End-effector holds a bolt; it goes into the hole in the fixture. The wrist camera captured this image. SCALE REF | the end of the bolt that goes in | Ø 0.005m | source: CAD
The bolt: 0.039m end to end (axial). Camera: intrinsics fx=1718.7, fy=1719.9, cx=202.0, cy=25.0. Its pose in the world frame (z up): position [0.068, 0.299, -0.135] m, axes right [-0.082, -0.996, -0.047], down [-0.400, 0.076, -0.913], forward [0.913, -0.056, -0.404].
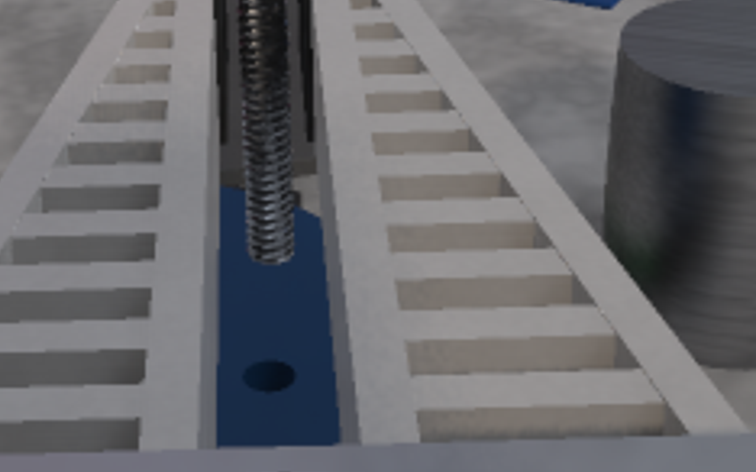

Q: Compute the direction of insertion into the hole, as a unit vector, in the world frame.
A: [0.00, 0.00, -1.00]
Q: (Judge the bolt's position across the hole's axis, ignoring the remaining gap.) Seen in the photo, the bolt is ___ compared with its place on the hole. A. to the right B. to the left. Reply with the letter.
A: A
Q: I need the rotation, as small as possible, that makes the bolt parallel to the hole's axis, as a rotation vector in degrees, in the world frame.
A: [0, 0, 0]
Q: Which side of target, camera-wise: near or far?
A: Near.
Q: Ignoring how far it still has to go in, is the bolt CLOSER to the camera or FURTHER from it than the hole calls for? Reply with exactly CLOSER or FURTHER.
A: CLOSER
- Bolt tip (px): (271, 253)
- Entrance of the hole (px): (269, 376)
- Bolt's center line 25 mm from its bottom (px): (263, 32)
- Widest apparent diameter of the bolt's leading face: 47 px
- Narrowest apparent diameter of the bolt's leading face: 25 px
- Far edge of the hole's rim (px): (268, 360)
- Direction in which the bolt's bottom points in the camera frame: [0.05, 0.91, 0.40]
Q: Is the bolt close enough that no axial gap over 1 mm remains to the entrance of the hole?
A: No
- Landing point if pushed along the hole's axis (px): (276, 394)
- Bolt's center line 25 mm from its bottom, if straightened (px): (263, 32)
